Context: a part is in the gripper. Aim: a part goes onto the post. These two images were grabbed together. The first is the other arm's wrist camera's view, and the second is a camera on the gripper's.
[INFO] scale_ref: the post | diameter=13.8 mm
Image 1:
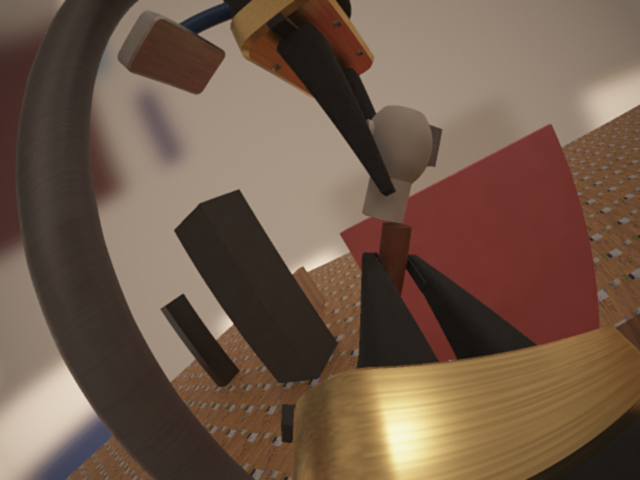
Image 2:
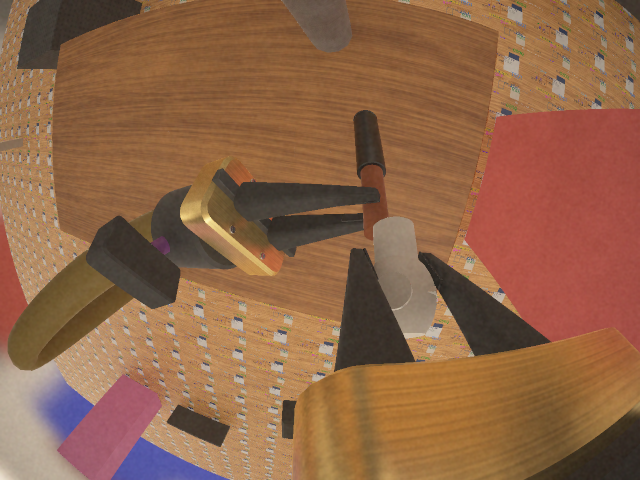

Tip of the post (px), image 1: [397, 225]
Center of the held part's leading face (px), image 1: [382, 217]
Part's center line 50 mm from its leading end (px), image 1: [403, 117]
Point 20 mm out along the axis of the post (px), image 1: [402, 181]
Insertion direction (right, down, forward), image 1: [-0.08, 0.97, 0.22]
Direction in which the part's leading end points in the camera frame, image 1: [-0.20, 0.95, 0.24]
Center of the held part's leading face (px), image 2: [393, 227]
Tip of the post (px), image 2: [377, 233]
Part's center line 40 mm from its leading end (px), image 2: [399, 307]
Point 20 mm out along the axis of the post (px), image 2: [379, 267]
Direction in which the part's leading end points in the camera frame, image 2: [0.03, -0.89, 0.45]
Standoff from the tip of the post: 1.6 mm
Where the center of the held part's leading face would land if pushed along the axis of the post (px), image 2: [392, 224]
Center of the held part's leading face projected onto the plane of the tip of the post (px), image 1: [381, 221]
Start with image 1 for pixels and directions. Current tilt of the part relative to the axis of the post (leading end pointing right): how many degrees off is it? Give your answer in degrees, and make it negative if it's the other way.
-7
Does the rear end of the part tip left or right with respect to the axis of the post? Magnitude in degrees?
Right, 7 deg
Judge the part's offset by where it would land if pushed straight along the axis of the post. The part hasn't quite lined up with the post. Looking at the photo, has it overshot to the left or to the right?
It has overshot to the left.
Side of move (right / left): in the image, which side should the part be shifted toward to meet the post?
Right
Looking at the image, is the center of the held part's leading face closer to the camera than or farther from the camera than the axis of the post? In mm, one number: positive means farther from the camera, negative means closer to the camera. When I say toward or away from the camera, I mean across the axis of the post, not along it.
7.3
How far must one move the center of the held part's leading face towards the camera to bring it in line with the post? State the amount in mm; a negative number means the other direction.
7.3
